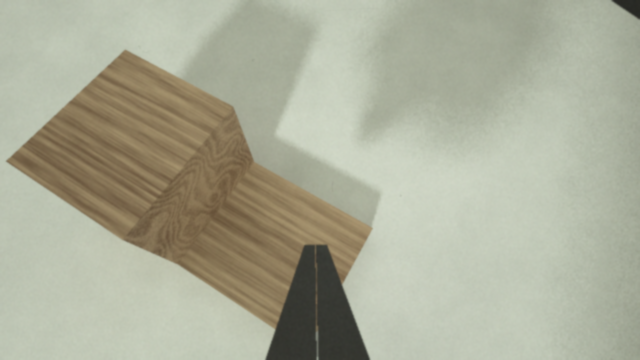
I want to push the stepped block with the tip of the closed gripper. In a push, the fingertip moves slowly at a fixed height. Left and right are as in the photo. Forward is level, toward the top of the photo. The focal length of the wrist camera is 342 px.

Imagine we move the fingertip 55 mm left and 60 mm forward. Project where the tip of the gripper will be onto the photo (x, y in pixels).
(186, 107)

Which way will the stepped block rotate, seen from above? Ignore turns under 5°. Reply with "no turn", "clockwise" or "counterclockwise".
counterclockwise
